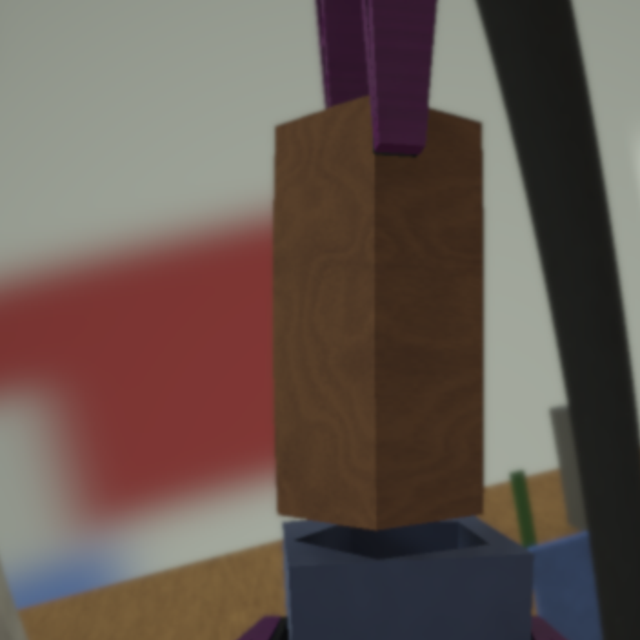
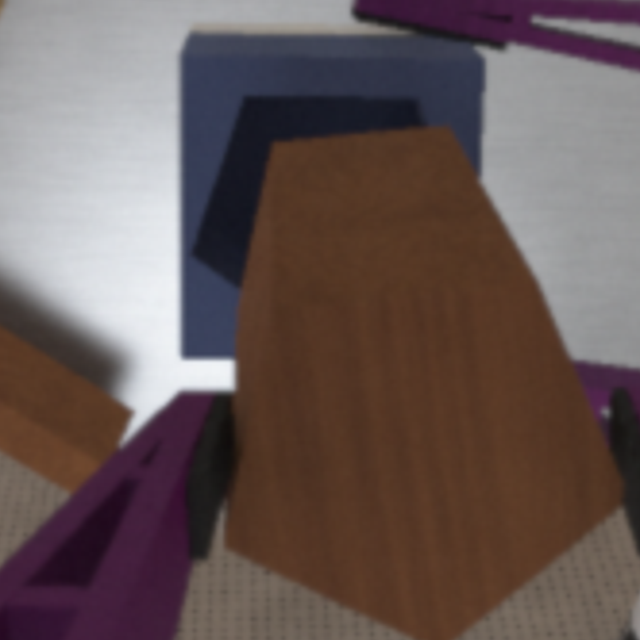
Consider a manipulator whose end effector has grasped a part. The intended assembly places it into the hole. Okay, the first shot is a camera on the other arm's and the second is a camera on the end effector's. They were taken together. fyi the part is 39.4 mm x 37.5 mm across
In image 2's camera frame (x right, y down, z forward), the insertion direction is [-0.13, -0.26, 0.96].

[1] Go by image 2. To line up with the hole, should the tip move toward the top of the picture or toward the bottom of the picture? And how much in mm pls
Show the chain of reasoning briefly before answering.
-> Tip at (372, 249), hole at (329, 212)
Gap along the axis ≈ 6.8 mm
Pushed straight in, it lands at (369, 237)
Its miss has a component of 25.9 px toward the bottom of the picture
Scale that way ≈ 6.68 px/mm
Offset = 25.9 / 6.68 = 3.9 mm
Answer: up, 3.9 mm
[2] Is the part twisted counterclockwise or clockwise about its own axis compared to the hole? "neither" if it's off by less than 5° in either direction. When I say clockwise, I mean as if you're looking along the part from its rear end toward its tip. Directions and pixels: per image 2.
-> counterclockwise
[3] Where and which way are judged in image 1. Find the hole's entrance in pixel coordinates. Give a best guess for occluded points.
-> (394, 535)
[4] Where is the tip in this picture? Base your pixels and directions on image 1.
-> (381, 509)
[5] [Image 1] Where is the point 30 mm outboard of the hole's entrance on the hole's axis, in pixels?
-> (393, 390)
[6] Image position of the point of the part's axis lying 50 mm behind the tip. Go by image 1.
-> (379, 255)
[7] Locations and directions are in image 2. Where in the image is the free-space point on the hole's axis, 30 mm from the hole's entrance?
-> (337, 271)
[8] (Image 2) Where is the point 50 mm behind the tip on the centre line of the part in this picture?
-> (400, 371)
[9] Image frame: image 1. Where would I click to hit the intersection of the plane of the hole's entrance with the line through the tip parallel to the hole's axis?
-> (381, 542)
